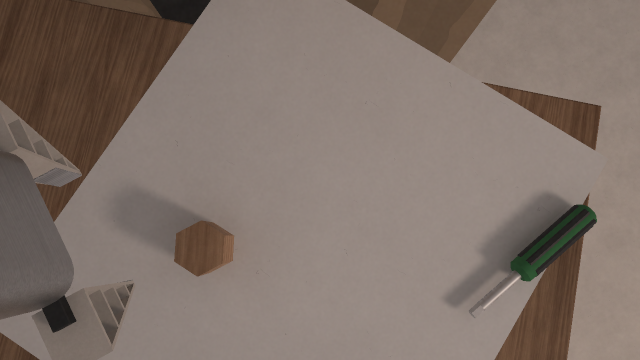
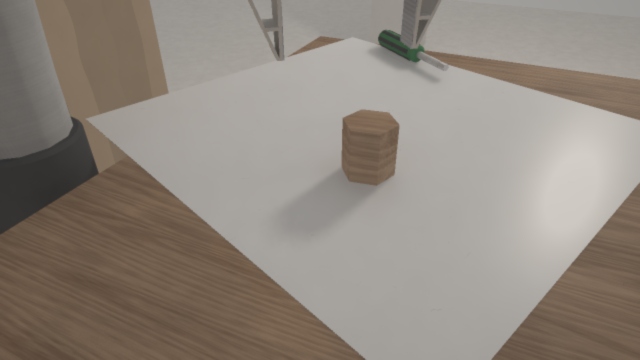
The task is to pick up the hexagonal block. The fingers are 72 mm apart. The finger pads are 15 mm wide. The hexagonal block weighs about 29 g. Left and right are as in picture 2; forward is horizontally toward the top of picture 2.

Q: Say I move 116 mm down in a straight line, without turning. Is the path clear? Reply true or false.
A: false
